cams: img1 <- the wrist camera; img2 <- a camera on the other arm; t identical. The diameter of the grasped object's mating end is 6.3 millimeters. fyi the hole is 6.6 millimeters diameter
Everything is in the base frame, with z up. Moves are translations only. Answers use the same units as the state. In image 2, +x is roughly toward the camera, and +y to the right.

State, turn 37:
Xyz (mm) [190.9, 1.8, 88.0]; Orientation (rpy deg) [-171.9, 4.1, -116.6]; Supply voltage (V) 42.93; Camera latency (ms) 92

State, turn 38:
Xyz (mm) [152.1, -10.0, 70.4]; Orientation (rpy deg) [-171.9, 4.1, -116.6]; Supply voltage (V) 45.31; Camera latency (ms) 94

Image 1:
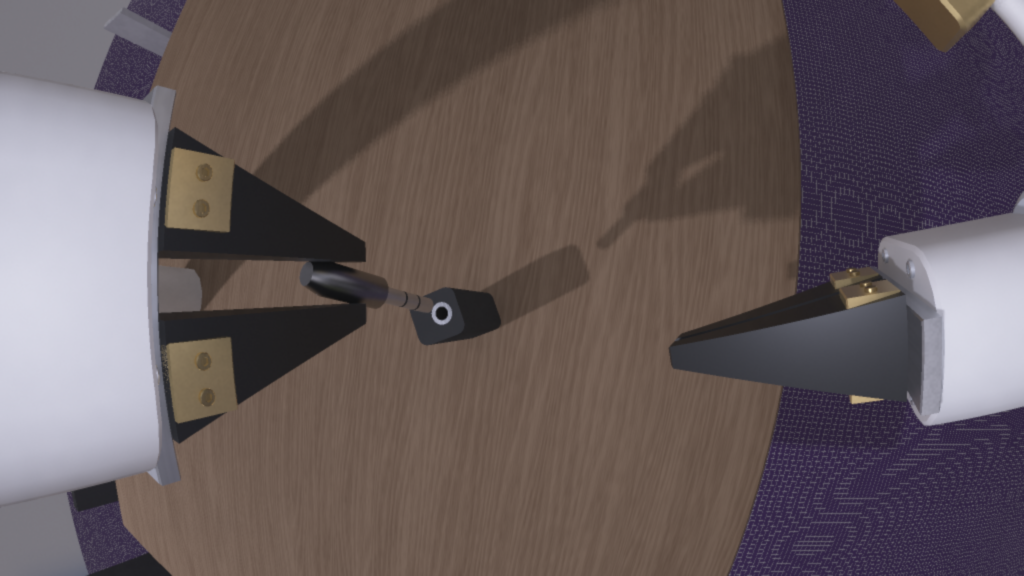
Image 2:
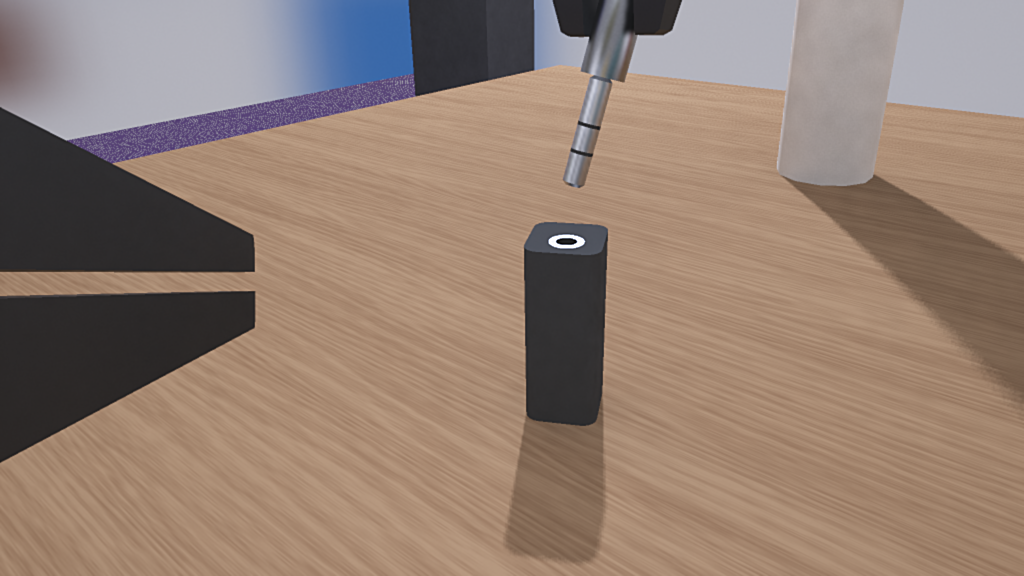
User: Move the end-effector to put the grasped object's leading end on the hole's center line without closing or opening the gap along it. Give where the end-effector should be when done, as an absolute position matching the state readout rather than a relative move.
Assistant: [148.6, -11.7, 70.4]
